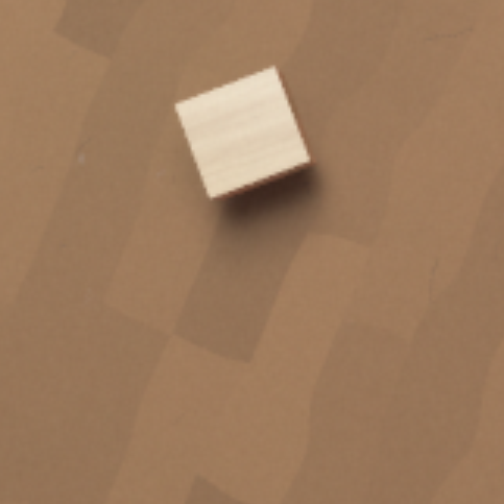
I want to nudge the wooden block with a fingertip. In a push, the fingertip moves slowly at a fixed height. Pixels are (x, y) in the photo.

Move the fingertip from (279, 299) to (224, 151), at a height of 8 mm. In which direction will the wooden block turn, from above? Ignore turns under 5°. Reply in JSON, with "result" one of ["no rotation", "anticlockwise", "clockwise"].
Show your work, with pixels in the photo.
In the photo, it goes mostly up.
The center of mass is at (248, 134).
The push's line passes left of the center of mass.
Pushing up, left of the center of mass, turns it clockwise.
Answer: {"result": "clockwise"}
